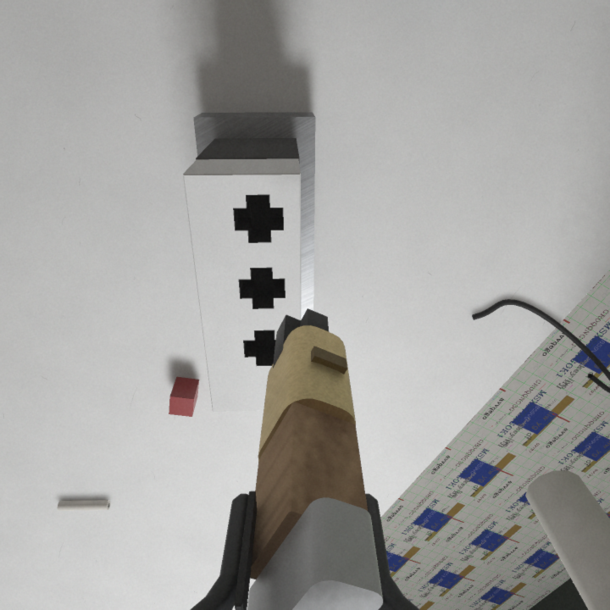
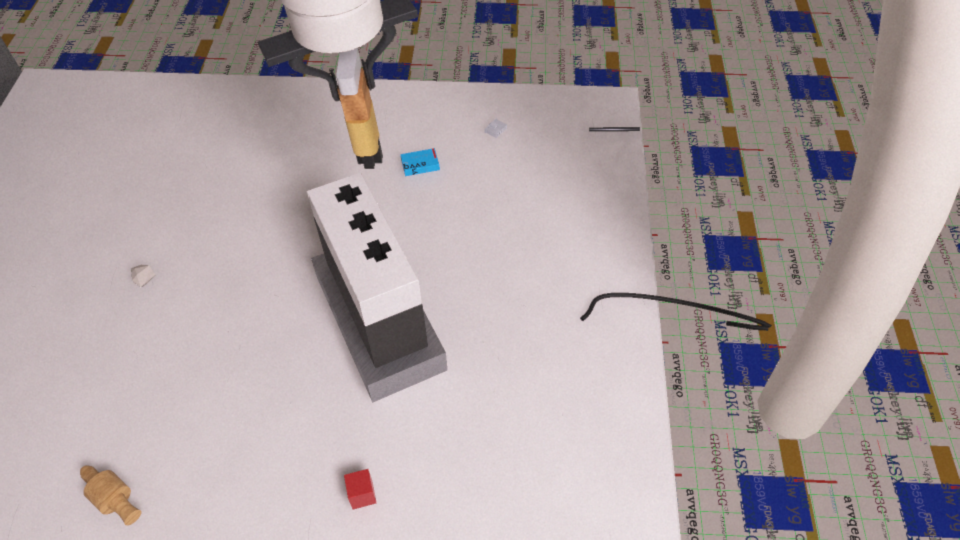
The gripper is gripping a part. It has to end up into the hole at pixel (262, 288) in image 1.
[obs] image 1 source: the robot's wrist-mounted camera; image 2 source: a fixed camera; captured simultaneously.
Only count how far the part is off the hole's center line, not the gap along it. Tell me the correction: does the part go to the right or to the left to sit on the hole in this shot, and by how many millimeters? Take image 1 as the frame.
To the left, 18.0 millimeters
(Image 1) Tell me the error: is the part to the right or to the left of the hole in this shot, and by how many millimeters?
To the right, 18.0 millimeters
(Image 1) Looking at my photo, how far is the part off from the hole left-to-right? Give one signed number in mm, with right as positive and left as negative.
+18.0 mm
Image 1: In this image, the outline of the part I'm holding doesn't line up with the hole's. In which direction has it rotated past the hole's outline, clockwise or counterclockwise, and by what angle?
Clockwise, 25°.
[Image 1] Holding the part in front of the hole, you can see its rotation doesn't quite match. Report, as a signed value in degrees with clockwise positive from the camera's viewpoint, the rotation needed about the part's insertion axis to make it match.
-25 degrees
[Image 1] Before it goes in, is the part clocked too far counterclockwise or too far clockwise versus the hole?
clockwise
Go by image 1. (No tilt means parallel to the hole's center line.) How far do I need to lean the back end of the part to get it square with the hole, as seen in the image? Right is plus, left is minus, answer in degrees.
2°
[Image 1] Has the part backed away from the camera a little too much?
No
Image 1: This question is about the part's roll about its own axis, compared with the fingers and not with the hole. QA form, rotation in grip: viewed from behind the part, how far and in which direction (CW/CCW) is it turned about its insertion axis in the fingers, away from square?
25° CW
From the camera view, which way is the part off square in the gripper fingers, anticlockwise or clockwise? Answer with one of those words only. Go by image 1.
clockwise
